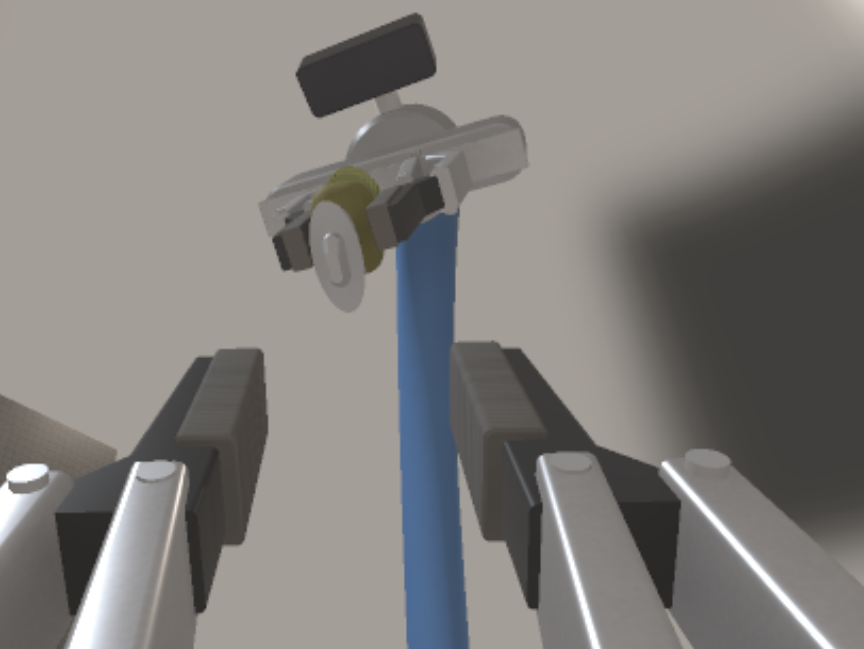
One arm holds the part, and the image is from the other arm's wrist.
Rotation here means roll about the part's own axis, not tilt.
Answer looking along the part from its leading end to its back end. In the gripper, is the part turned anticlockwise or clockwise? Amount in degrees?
Clockwise, 8°
